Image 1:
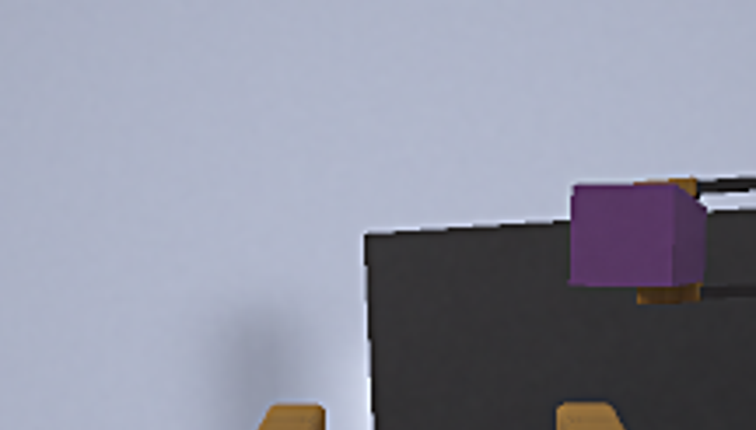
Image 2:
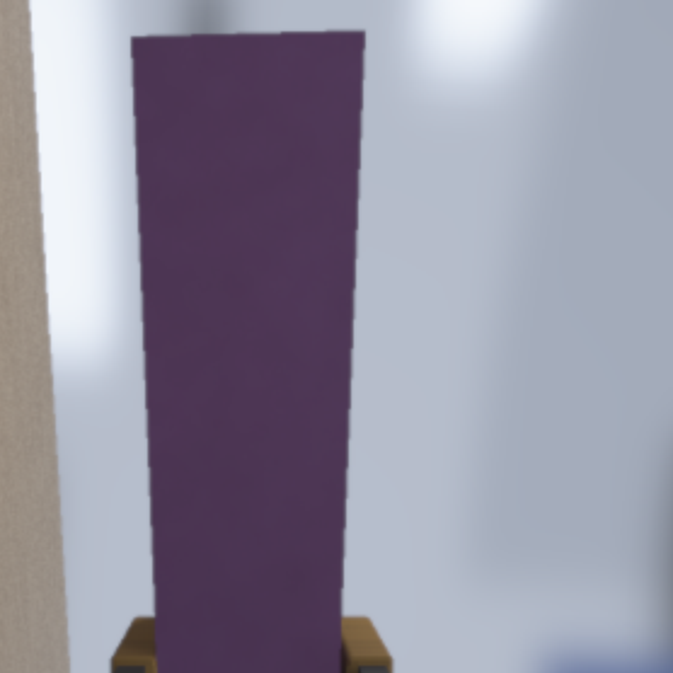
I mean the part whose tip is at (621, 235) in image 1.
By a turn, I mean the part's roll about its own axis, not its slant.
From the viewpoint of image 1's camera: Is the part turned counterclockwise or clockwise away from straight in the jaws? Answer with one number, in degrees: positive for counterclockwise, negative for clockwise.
-3

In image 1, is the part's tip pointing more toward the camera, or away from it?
Toward
